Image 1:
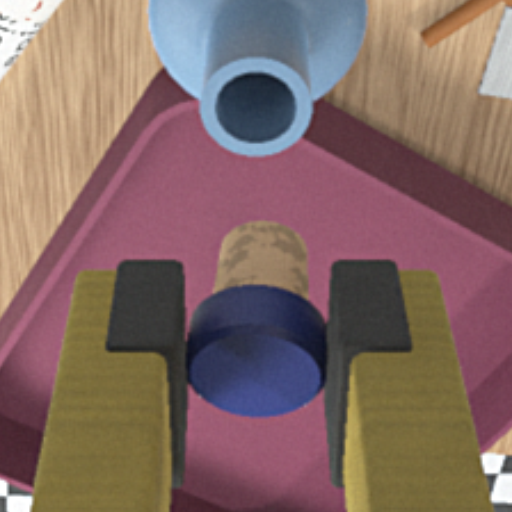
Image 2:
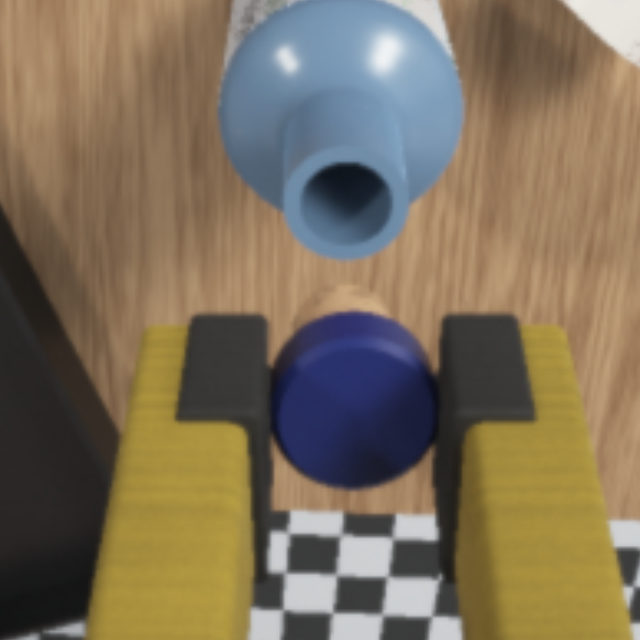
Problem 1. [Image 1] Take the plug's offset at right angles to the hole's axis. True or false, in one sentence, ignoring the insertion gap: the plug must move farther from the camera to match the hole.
False, it must not move farther from the camera.
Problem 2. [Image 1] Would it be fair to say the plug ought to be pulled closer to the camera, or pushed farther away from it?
pulled
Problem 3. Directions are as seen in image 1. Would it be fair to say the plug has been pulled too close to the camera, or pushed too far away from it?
pushed
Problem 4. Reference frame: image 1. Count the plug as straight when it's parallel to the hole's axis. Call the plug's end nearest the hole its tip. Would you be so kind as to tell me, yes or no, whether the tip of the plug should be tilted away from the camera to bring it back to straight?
Yes
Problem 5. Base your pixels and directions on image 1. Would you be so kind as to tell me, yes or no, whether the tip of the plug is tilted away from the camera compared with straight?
No
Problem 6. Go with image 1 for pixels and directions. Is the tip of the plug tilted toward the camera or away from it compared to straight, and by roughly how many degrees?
Toward the camera, 7°
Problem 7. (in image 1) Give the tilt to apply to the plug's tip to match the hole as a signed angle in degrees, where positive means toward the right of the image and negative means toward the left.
-3°
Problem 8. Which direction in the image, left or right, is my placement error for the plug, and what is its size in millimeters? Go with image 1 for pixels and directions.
Right, 2 mm
